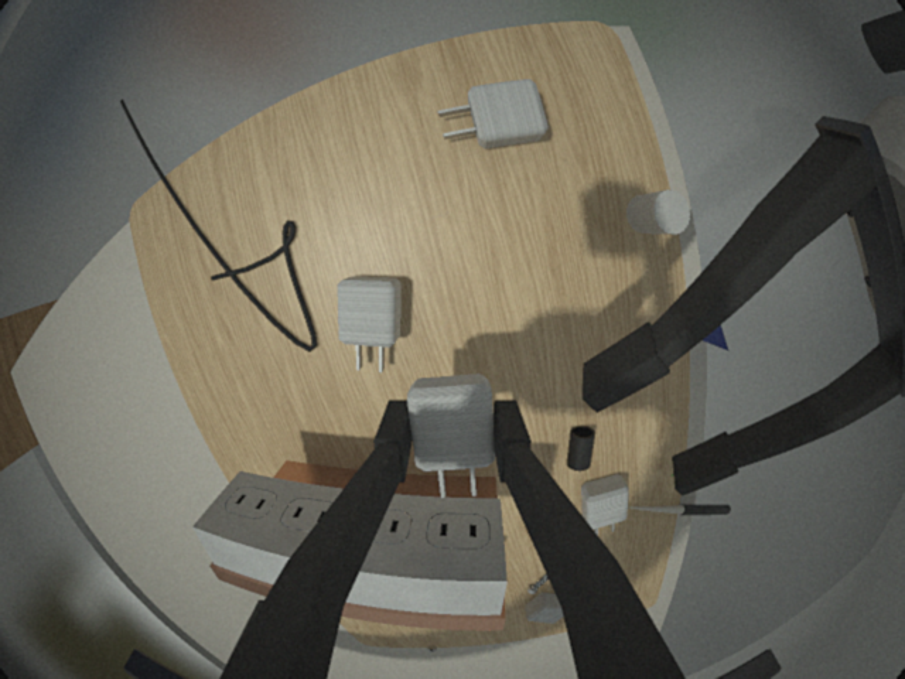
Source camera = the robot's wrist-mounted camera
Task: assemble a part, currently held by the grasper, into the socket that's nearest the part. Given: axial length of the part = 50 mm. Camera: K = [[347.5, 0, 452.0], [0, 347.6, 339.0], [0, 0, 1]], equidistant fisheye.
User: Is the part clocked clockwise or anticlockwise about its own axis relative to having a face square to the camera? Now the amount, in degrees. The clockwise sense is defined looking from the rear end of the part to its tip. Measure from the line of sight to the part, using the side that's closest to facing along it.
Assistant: Clockwise, 2°
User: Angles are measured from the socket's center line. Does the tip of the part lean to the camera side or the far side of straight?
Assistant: It leans to the camera side, by 8°.
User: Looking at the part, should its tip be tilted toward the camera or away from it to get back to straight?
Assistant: away
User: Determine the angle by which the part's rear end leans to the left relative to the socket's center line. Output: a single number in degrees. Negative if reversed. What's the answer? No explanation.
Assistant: 5
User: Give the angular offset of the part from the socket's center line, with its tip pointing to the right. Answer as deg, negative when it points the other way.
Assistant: 5
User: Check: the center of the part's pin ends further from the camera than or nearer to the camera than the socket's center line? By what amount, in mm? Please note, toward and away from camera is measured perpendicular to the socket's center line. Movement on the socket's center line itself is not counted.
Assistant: Further, 5.7 mm
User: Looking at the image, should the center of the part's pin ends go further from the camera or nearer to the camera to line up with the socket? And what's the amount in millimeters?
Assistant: Nearer, 5.7 mm
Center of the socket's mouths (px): (458, 530)
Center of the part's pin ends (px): (458, 493)
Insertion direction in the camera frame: [0.00, 0.96, 0.29]
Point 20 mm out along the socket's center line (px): (458, 498)
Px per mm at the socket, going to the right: 2.3
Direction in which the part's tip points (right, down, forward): [0.08, 0.99, 0.14]
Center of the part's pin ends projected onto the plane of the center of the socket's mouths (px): (458, 521)
